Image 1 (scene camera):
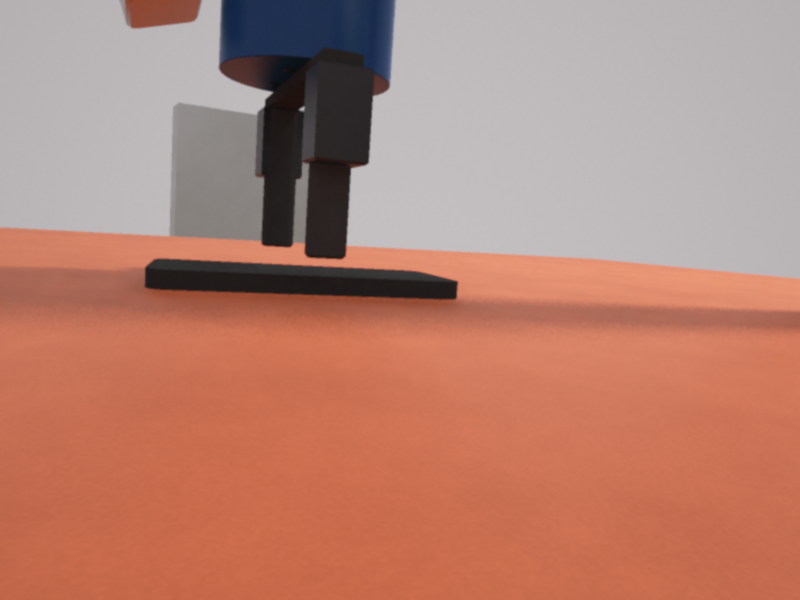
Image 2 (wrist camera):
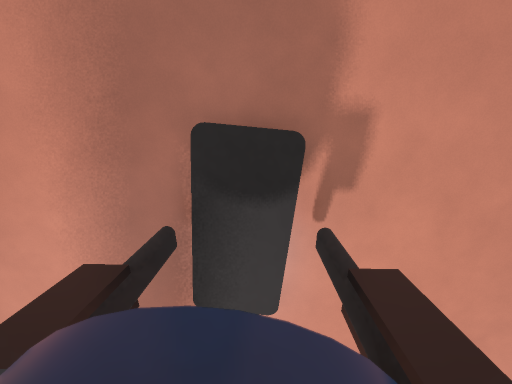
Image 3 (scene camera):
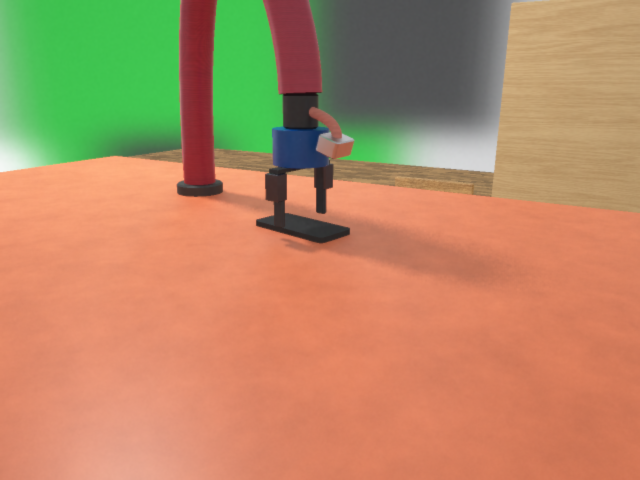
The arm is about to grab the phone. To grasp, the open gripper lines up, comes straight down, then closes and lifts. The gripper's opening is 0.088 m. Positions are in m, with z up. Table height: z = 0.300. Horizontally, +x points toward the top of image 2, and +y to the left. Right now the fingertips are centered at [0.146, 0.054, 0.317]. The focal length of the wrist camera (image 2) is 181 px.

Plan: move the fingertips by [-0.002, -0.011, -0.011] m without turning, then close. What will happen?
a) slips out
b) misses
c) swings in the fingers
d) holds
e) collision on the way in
e

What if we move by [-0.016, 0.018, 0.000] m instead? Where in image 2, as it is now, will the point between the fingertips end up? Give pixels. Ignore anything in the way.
[218, 259]

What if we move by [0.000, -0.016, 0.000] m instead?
[271, 238]

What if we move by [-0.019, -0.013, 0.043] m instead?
[267, 330]

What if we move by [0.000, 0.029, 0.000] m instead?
[201, 237]

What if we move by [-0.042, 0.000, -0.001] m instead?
[246, 290]
